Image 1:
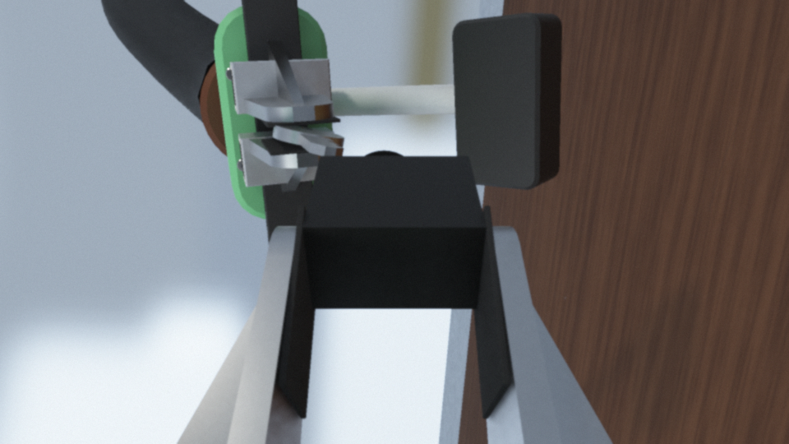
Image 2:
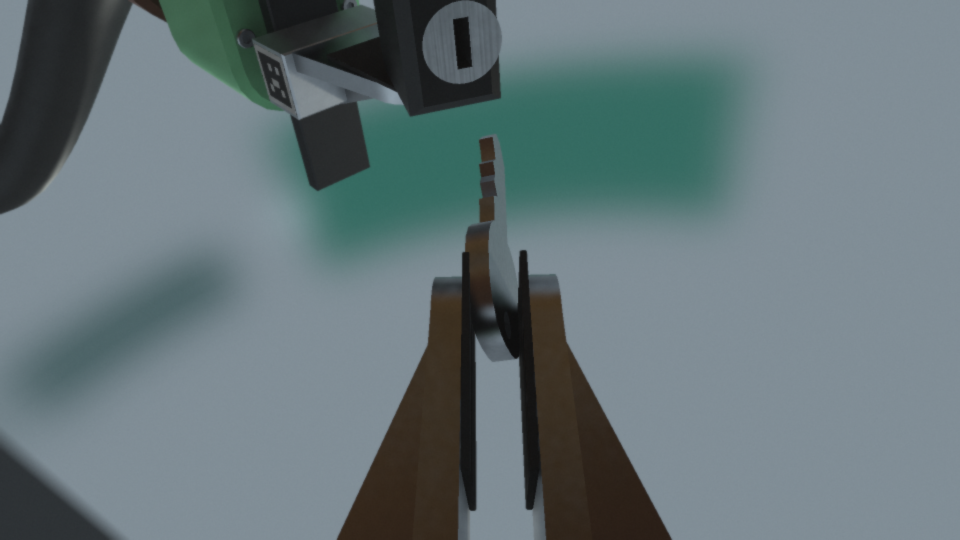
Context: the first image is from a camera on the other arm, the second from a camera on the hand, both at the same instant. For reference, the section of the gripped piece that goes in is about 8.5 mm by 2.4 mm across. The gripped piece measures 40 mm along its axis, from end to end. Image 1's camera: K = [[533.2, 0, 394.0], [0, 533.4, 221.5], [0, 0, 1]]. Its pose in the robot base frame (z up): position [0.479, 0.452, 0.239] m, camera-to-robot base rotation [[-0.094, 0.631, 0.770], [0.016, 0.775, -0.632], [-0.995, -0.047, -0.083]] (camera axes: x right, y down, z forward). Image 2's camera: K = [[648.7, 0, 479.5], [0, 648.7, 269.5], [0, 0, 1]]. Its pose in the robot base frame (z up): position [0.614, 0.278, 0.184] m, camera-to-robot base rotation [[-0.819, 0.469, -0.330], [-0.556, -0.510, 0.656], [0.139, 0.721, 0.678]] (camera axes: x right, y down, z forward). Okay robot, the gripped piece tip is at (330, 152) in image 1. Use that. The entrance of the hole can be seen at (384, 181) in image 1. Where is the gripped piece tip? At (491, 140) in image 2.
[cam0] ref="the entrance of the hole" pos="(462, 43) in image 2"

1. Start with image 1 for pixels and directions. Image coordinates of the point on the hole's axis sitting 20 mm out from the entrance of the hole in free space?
(385, 139)

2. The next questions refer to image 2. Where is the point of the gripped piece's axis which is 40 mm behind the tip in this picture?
(496, 351)

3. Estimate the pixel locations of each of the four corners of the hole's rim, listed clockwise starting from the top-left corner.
(452, 19), (468, 16), (472, 66), (457, 69)

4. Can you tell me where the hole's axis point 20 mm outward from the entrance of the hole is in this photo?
(499, 86)

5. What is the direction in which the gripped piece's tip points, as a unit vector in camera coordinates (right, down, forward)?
[-0.01, -0.84, 0.54]

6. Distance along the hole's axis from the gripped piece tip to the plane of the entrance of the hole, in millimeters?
13 mm

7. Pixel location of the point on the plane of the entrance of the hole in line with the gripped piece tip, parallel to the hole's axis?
(470, 110)

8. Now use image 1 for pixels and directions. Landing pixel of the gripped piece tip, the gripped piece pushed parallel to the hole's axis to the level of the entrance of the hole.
(324, 179)

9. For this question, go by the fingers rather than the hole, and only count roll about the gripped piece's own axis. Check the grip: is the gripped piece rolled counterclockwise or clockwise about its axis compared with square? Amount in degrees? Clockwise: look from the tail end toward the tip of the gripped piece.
Counterclockwise, 14°

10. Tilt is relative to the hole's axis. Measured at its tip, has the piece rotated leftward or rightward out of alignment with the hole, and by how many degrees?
Rightward, 15°

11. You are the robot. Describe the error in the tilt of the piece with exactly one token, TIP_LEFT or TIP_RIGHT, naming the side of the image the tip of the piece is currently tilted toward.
TIP_RIGHT

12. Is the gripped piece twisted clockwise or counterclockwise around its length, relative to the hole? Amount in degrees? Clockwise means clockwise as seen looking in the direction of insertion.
Counterclockwise, 15°

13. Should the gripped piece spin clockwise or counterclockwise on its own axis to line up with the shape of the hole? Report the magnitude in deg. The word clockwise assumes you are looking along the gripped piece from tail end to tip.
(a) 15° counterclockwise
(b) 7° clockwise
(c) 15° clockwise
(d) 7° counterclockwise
c

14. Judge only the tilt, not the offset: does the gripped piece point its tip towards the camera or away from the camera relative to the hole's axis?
Towards

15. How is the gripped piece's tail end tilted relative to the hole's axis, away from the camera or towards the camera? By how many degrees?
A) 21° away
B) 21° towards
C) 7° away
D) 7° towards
A
